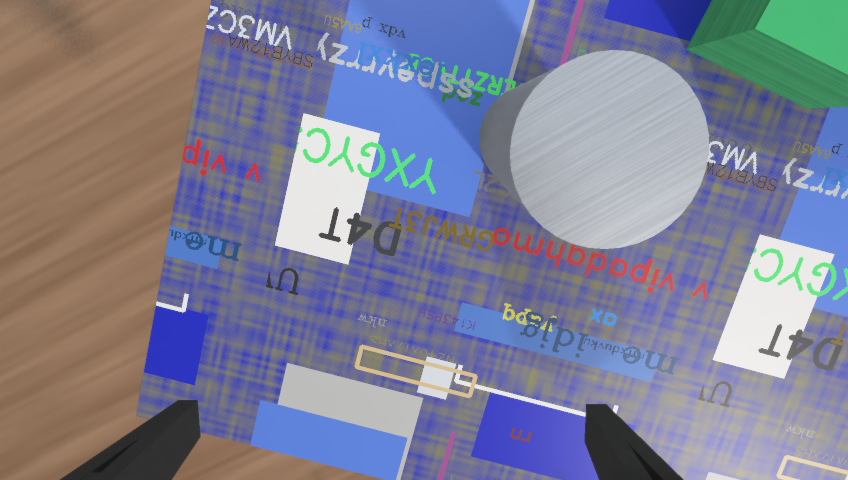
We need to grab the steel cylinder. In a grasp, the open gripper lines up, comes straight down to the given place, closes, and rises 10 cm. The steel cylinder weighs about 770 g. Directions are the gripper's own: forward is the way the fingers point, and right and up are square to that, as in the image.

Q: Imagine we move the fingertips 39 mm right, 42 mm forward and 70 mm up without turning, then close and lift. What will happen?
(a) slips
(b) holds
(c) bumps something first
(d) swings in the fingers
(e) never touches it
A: a
